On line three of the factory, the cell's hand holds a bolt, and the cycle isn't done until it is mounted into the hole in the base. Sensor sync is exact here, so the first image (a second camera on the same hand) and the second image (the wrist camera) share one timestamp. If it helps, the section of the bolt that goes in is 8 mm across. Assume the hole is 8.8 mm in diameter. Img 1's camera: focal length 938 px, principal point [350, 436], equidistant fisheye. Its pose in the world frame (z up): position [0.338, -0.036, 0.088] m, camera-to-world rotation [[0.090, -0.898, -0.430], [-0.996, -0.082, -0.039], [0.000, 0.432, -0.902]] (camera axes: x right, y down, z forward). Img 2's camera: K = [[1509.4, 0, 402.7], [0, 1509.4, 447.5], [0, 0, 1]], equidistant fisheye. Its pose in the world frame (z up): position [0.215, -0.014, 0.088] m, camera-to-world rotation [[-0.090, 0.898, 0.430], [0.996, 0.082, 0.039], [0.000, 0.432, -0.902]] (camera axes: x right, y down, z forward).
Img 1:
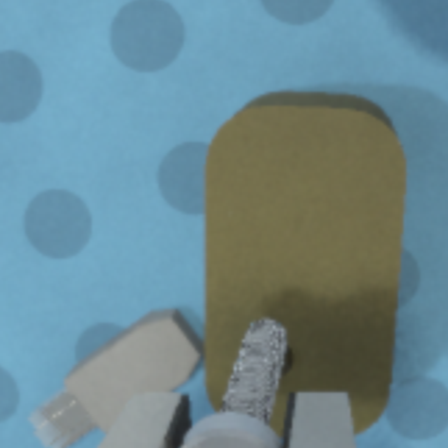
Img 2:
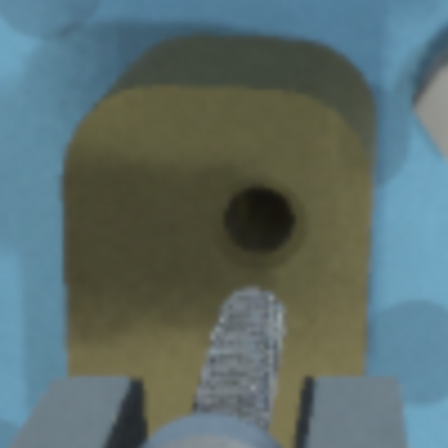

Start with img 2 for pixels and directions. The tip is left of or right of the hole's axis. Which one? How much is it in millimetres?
2.5 mm right
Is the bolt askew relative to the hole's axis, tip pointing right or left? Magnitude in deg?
0°
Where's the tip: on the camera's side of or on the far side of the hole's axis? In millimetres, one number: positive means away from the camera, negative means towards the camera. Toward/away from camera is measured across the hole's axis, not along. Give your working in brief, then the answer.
Img 2: tip at [252, 319], hole at [258, 224]
Img 1: tip at [266, 337], hole at [271, 361]
Let g be the gap along the axis, d the offset away from img 2's camera, and s the offset to the right in img 2
s ≈ 2.5 mm
In img 2 it looks 10.9 mm out along the axis: 0.31 g + 0.95 d - 0.02 s = 10.9
In img 1 it looks -4.2 mm out along the axis: 0.37 g - 0.93 d - 0.06 s = -4.2
Solving: g = 9.9 mm, d = 8.3 mm
So: 8.3
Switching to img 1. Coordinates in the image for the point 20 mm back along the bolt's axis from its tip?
[254, 381]
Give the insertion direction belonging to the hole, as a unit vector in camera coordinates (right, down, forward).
[0.00, -0.43, 0.90]
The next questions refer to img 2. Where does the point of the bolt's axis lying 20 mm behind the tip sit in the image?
[238, 380]
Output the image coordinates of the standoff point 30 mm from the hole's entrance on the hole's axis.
[232, 309]
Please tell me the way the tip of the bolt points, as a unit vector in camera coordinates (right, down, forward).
[-0.02, -0.40, 0.92]
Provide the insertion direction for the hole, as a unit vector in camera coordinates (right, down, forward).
[0.00, -0.43, 0.90]
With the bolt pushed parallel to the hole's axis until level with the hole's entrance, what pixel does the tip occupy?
[260, 291]
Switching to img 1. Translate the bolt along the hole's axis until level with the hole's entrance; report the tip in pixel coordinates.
[270, 320]
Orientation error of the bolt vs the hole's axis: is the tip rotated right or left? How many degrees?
1° right
